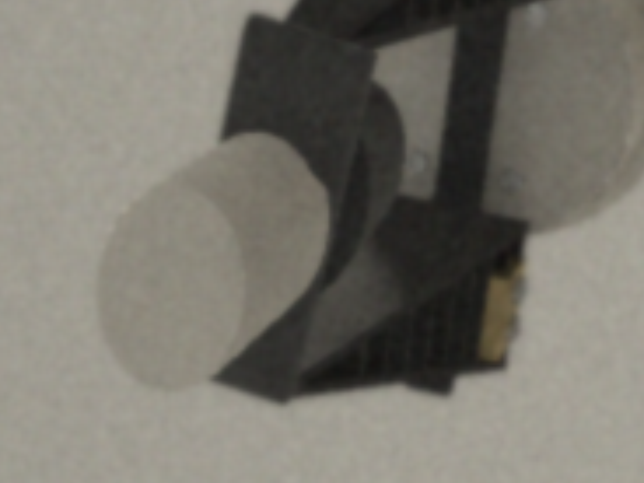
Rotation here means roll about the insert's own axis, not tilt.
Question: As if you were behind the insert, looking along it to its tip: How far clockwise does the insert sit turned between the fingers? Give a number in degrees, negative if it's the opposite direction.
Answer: -7
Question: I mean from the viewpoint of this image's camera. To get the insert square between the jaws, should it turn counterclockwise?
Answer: yes
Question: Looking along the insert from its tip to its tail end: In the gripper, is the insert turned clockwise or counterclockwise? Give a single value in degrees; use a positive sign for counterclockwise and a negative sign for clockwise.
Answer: -7
